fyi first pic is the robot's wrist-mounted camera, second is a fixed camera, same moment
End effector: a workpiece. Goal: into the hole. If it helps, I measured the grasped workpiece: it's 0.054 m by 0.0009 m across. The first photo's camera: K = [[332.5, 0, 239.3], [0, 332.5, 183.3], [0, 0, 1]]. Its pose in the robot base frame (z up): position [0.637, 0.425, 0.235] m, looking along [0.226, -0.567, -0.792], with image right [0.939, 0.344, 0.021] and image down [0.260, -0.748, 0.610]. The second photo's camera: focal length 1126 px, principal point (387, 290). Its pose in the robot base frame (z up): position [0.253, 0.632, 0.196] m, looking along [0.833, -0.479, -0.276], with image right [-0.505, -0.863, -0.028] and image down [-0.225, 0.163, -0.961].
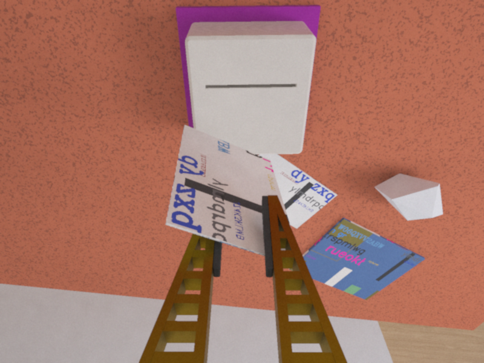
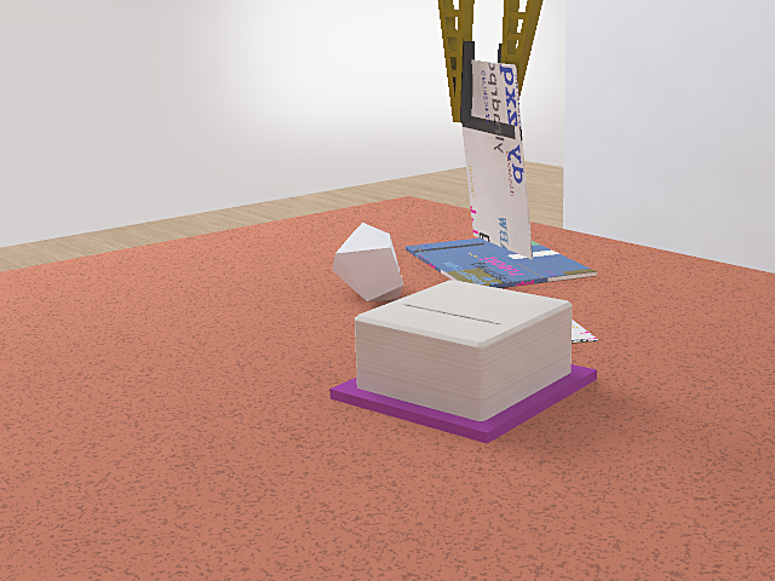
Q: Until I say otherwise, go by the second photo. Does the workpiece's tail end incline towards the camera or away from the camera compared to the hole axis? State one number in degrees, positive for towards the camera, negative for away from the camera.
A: 3
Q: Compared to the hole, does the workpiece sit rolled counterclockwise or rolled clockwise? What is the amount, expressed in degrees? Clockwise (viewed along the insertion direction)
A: clockwise, 27°
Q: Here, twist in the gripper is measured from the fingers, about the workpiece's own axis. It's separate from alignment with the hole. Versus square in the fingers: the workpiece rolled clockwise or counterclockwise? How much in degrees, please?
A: clockwise, 26°
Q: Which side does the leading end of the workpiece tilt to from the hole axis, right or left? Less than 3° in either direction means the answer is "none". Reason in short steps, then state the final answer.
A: Leading end at (502, 246)
50 mm back along its center line: (491, 141)
If it were straight, that would be at (502, 139)
The difference has a component of 10.5 px left
At about 2.22 px/mm, that's 10.5 / 2.22 = 4.7 mm
Its tail end leans asin(4.7 / 50) = 5° that way, so its leading end points right
So: right
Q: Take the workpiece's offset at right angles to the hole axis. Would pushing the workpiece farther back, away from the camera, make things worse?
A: Yes
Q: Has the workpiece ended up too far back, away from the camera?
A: Yes
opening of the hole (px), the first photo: (250, 86)
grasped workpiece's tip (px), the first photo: (228, 143)
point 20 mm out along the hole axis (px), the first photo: (252, 99)
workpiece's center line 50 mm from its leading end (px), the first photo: (233, 191)
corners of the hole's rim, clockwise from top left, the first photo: (205, 85), (295, 84), (295, 87), (206, 88)
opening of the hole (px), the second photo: (450, 313)
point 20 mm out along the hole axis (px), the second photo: (450, 272)
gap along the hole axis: 29.1 mm
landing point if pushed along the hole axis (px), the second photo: (502, 306)
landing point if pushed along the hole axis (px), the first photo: (229, 120)
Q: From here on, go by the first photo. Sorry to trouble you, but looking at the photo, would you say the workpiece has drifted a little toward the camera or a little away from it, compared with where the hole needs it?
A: away
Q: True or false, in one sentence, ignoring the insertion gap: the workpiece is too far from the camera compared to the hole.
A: True, it is too far from the camera.
